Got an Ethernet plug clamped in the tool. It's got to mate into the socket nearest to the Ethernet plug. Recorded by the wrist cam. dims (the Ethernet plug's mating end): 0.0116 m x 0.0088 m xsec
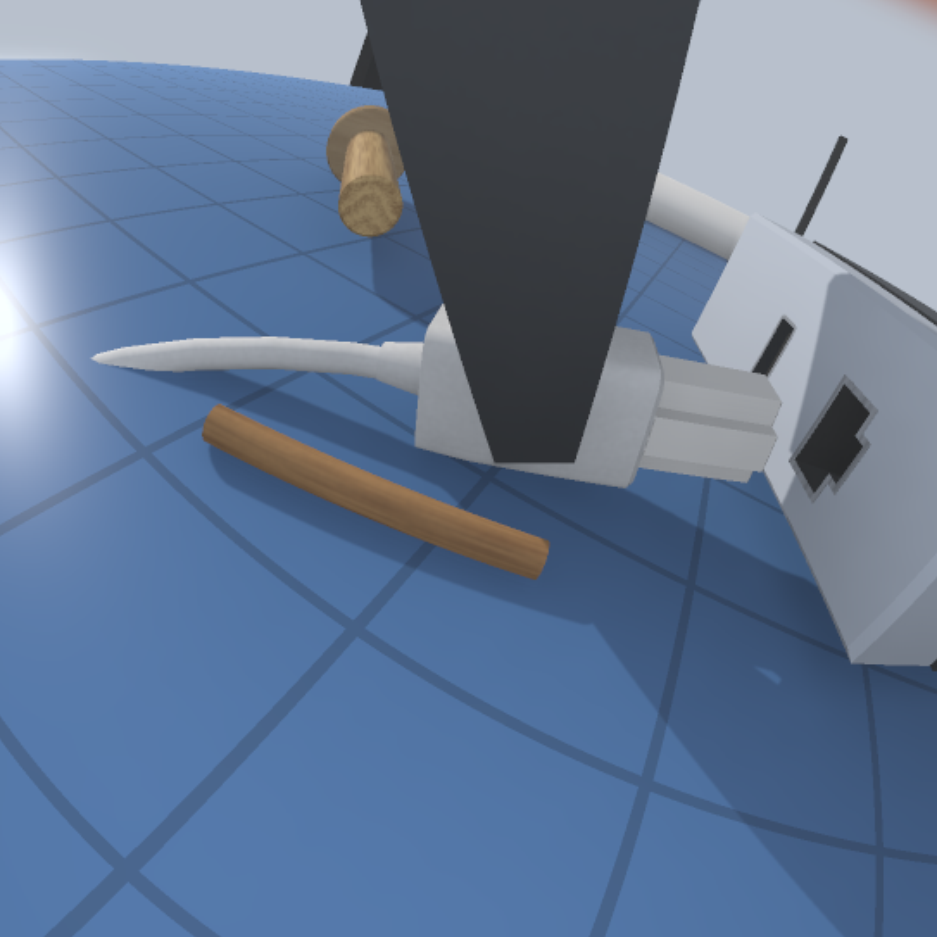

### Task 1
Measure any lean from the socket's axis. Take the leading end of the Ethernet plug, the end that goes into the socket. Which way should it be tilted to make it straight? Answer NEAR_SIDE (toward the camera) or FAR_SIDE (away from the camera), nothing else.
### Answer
FAR_SIDE

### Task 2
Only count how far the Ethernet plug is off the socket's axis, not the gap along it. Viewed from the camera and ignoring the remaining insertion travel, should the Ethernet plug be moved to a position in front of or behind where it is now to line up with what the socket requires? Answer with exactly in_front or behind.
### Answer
in_front

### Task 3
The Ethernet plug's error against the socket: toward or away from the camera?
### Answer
Away

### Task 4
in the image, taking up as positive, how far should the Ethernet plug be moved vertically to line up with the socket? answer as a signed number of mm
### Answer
+2.0 mm

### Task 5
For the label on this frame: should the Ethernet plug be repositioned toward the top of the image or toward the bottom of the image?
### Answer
Top

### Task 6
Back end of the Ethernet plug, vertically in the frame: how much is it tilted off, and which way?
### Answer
9°, down
